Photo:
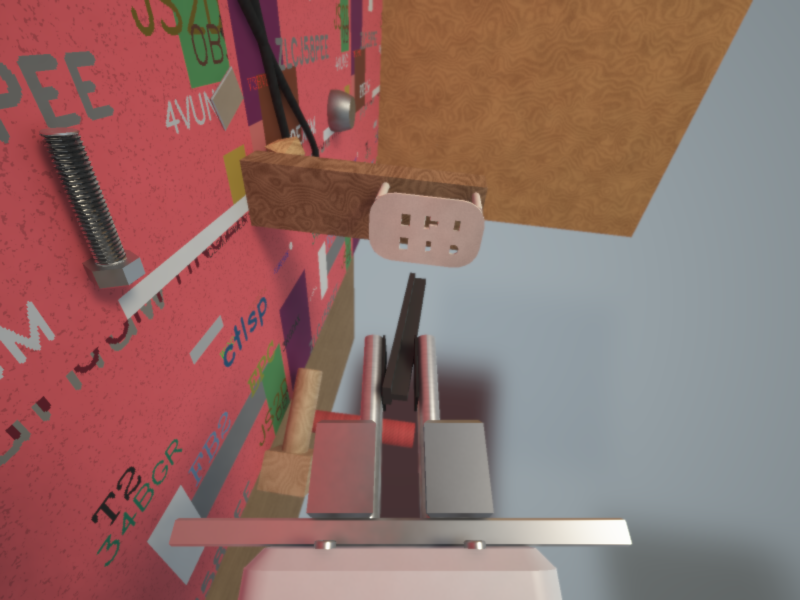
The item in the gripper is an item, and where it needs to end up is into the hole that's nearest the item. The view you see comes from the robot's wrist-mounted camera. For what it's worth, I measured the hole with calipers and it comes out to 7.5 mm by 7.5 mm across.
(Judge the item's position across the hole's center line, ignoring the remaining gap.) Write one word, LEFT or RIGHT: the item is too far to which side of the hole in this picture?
LEFT

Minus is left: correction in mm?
3 mm

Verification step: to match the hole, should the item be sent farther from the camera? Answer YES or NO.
YES

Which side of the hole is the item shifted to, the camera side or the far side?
The camera side, 2 mm.

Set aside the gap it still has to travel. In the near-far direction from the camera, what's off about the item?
It's too near the camera.

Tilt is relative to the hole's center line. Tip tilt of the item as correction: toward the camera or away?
As correction, the tip should be tilted 2° toward the camera.

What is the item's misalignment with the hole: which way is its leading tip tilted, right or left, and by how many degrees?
Right, 2 degrees
